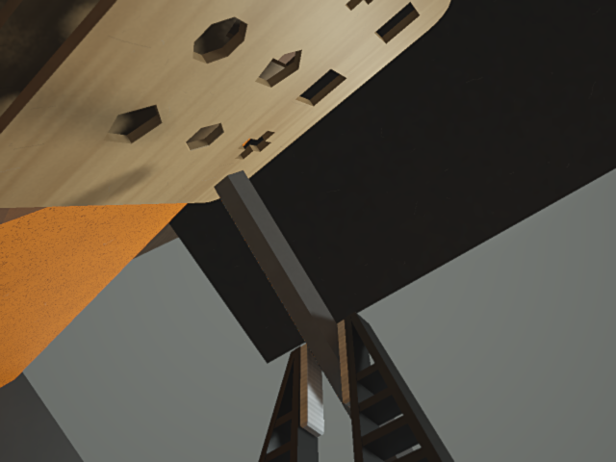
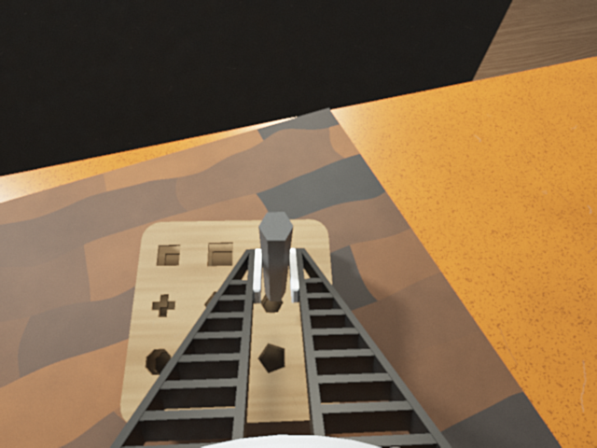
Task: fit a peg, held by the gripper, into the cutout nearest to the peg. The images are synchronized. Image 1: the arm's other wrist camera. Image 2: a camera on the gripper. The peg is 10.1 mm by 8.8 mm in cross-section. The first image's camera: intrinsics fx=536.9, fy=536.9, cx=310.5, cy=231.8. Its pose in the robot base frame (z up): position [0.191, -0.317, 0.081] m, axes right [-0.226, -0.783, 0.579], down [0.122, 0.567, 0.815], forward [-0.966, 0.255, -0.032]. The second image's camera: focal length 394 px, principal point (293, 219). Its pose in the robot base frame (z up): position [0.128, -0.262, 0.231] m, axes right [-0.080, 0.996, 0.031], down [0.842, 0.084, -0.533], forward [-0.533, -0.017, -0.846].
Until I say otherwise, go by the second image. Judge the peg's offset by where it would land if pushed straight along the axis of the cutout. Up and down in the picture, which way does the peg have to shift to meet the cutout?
Down
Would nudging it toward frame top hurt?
Yes
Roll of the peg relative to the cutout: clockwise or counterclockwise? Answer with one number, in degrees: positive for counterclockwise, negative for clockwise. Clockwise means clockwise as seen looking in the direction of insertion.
0
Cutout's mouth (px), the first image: (205, 137)
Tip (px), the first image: (229, 181)
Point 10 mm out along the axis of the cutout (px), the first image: (224, 168)
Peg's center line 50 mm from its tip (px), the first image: (329, 346)
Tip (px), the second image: (275, 292)
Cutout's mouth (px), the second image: (272, 302)
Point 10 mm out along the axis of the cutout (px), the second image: (271, 298)
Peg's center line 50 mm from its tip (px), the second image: (275, 260)
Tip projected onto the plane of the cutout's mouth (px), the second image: (275, 298)
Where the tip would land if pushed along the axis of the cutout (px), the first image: (205, 142)
